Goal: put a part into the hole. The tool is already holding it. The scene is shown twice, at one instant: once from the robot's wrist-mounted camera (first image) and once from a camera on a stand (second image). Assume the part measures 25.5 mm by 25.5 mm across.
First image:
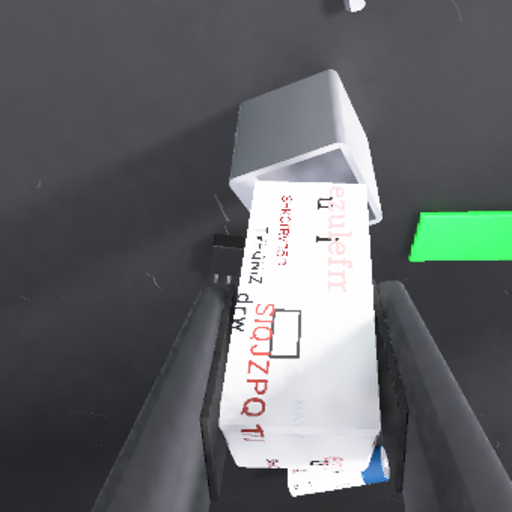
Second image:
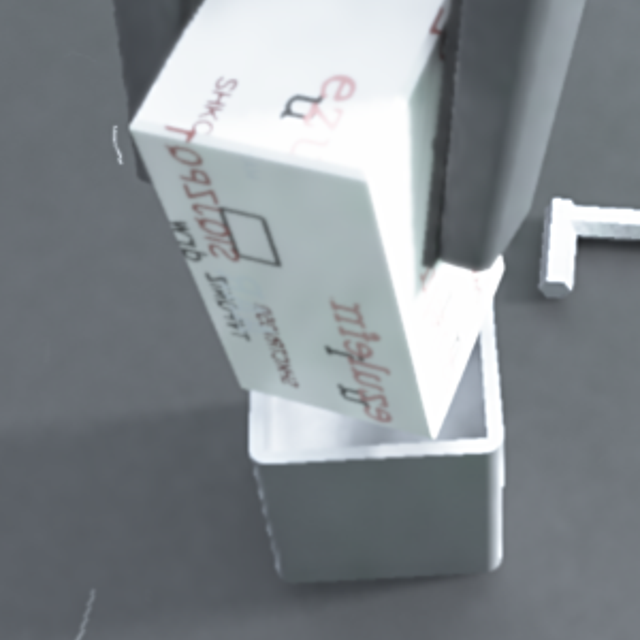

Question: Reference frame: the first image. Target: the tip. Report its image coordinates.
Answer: (310, 213)
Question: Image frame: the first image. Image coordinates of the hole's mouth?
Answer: (309, 201)
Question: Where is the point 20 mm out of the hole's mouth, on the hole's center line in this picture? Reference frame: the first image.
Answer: (311, 267)
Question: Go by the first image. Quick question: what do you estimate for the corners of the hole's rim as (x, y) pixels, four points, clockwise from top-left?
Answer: (235, 183), (340, 147), (376, 218), (283, 246)
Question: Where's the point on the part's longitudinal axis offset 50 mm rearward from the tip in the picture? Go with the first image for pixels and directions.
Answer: (300, 441)
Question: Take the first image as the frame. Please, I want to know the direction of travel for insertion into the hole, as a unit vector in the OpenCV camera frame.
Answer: [-0.04, -0.65, 0.76]
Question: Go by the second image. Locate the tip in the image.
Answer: (374, 331)
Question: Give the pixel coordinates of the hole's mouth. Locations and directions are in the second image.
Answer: (373, 352)
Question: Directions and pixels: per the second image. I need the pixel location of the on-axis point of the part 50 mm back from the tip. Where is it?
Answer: (299, 63)
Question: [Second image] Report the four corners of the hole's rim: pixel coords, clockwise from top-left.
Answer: (266, 272), (475, 261), (488, 439), (263, 451)
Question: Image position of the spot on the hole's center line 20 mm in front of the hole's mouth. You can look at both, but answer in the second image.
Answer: (363, 256)
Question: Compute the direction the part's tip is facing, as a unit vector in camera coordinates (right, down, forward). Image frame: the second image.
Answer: [0.12, 0.53, 0.84]
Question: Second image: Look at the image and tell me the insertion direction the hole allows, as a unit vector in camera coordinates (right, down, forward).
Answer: [0.03, 0.57, 0.82]
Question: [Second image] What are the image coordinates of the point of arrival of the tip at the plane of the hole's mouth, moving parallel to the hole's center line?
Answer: (376, 351)
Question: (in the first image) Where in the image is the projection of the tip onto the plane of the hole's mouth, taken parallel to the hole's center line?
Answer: (310, 200)
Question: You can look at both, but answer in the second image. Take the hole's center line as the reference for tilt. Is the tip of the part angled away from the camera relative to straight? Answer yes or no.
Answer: yes
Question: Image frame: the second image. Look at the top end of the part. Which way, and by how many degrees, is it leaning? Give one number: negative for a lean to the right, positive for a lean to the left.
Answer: +5.5°
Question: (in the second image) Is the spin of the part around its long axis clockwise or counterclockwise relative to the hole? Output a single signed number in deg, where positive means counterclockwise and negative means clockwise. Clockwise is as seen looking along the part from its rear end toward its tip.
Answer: -23.1
